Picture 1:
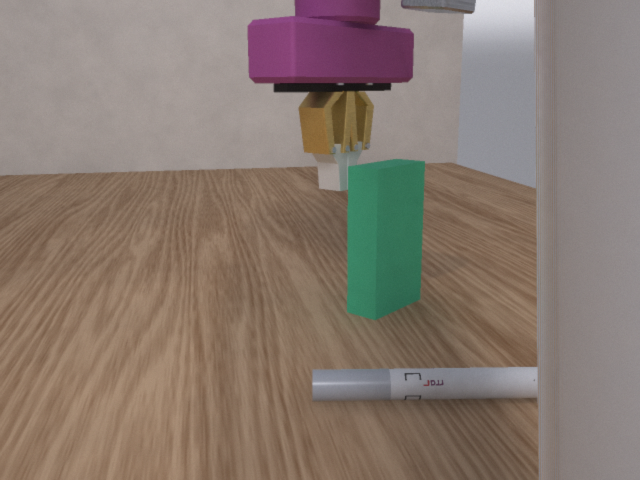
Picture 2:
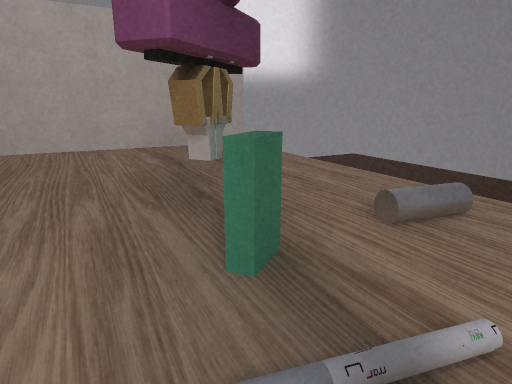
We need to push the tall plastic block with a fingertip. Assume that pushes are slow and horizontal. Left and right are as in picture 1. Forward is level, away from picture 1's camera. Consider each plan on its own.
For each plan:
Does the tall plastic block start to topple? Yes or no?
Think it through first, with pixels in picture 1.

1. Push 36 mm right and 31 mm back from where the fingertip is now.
Center of mass: [386, 236]
Path: [337, 188] to [388, 194]
The push is 84 mm up, and the edge of the base is 13 mm past the center of mass.
Tipping takes table friction over about 0.2, and most tables have more.
Answer: Yes

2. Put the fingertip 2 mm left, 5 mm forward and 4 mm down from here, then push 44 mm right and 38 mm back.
Center of mass: [386, 236]
Path: [334, 191] to [398, 200]
The push is 81 mm up, and the edge of the base is 13 mm past the center of mass.
Tipping takes table friction over about 0.2, and most tables have more.
Answer: Yes
